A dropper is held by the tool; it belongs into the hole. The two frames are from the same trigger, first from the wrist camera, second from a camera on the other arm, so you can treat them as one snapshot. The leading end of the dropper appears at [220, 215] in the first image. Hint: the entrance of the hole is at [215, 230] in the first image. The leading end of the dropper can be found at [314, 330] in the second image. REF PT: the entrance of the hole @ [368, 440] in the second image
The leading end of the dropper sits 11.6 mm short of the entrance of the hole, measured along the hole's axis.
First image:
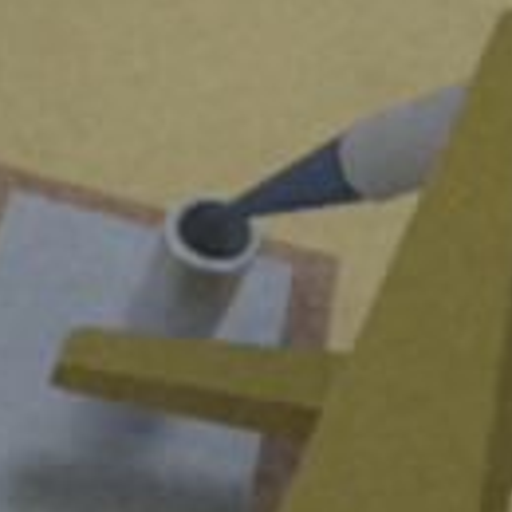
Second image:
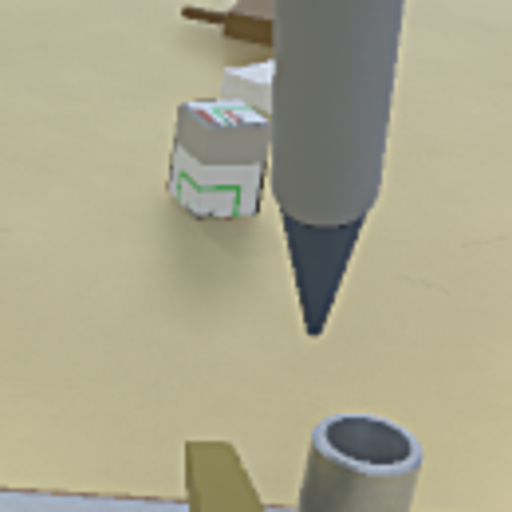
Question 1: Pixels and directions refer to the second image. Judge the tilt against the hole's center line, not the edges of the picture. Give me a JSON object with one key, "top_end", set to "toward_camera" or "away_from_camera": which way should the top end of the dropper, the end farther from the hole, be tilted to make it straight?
{"top_end": "away_from_camera"}
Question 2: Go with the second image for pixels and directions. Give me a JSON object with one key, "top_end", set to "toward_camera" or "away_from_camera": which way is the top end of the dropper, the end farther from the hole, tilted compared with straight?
{"top_end": "toward_camera"}
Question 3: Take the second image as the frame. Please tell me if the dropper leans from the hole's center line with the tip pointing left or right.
Right
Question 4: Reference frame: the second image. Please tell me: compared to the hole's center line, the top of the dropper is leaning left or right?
Left
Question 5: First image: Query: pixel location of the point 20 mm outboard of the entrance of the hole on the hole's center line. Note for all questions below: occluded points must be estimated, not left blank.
[268, 124]
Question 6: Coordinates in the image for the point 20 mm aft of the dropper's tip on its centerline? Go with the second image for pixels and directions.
[323, 206]
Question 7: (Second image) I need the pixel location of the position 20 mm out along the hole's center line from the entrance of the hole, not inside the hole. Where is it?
[409, 267]
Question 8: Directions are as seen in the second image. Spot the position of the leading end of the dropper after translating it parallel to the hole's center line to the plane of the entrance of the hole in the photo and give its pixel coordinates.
[294, 427]
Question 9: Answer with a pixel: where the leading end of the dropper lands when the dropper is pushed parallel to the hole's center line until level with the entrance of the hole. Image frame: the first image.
[190, 275]
